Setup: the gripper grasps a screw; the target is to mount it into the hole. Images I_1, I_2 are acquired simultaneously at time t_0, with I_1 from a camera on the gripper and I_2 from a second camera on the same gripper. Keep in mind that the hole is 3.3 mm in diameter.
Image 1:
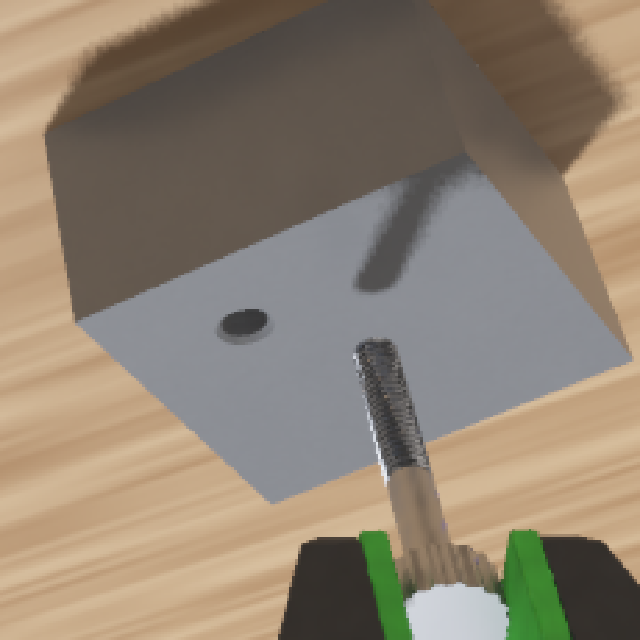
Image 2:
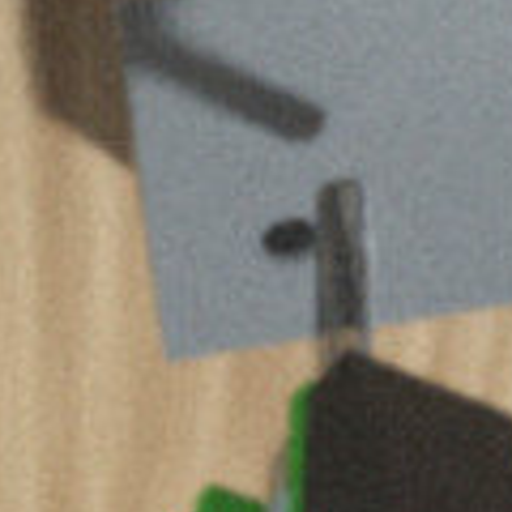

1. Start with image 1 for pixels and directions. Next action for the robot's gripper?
Tilt the screw's tail end 11.0° away from the viewer, pivoting on its tip. Move the screw 0.0079 m to the left. Then slide it straight in.
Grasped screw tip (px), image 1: (375, 352)
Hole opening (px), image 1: (245, 327)
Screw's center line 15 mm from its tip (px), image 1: (426, 544)
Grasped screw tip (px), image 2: (343, 195)
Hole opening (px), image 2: (290, 242)
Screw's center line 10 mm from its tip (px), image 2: (344, 339)
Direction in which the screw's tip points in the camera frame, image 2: [0.00, -0.65, 0.76]
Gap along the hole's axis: 0.0039 m
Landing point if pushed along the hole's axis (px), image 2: (329, 143)
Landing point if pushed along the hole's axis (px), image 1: (360, 301)
